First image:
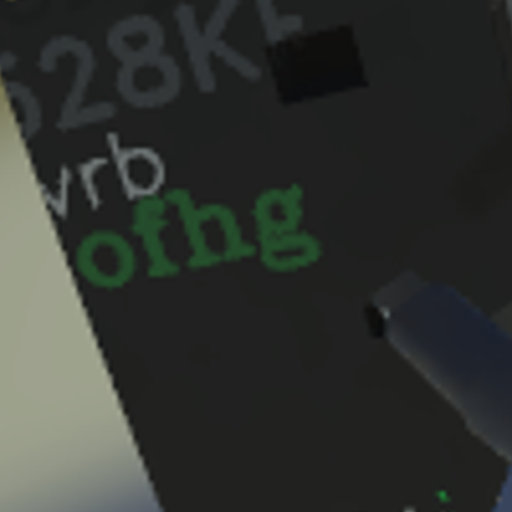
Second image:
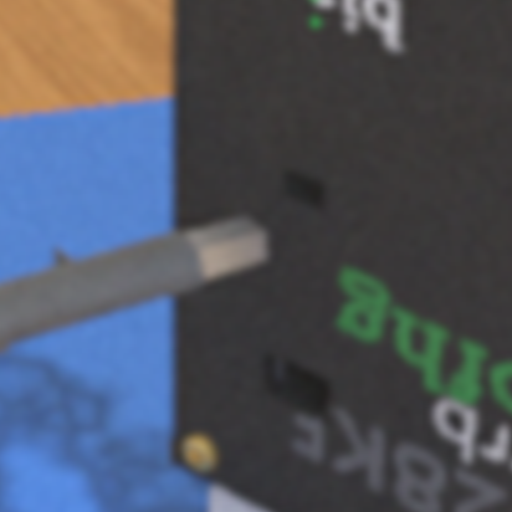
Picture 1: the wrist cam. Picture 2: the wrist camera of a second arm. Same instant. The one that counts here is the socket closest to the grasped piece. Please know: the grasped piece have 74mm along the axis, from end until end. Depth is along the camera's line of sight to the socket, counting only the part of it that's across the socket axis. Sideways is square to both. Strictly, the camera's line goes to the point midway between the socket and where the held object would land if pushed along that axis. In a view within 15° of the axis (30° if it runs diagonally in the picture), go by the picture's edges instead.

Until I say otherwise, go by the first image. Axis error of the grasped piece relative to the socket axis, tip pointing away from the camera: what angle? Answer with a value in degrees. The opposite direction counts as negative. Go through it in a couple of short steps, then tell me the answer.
Tip at (396, 293)
30 mm back along its center line: (500, 387)
If it were straight, that would be at (356, 428)
The difference has a component of 63.8 px towards the camera
At about 9.81 px/mm, that's 63.8 / 9.81 = 6.5 mm
Its tail end leans asin(6.5 / 30) = 13° that way, so its tip points away from the camera
Final answer: 13
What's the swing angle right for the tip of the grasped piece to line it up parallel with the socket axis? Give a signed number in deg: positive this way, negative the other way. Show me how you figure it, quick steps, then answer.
Tip at (396, 293)
30 mm back along its center line: (500, 387)
If it were straight, that would be at (356, 428)
The difference has a component of 126.8 px right
At about 11.1 px/mm, that's 126.8 / 11.1 = 11.4 mm
Its tail end leans asin(11.4 / 30) = 22° that way, so its tip points left
Final answer: 22
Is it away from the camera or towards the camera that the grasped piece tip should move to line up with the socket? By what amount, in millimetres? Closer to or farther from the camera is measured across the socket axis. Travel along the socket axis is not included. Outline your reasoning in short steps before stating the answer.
The first image: tip at (396, 293), socket at (391, 318)
The second image: tip at (257, 236), socket at (304, 189)
Let g be the gap along the axis, d the offset away from the first image's camera, and s the offset to the right in the first image
s ≈ -0.2 mm
In the first image it looks -2.6 mm out along the axis: 0.43 g + 0.9 d = -2.6
In the second image it looks 7.4 mm out along the axis: 0.75 g - 0.66 d + 0.06 s = 7.4
Solving: g = 5.2 mm, d = -5.4 mm
Final answer: away, 5.4 mm
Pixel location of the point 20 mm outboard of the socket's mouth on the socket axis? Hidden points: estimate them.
(367, 402)
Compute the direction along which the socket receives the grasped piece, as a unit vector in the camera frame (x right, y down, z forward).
[0.02, -0.49, 0.87]
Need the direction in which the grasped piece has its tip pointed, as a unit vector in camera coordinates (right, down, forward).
[-0.42, -0.37, 0.83]
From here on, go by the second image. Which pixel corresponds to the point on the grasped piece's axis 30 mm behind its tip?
(12, 311)
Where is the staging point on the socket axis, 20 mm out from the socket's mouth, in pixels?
(196, 279)
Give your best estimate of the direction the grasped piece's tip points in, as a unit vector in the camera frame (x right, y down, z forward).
[0.90, -0.26, 0.36]
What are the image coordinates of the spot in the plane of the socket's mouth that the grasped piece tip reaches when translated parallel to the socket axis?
(284, 214)
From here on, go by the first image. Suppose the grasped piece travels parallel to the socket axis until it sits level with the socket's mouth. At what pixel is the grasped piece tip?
(402, 274)
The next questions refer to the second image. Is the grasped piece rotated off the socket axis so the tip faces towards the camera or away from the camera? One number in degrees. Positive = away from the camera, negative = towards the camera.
-16
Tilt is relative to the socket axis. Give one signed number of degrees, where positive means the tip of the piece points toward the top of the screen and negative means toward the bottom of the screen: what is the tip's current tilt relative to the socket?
-21
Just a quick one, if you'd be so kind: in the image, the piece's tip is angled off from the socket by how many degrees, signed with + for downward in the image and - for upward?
+21°
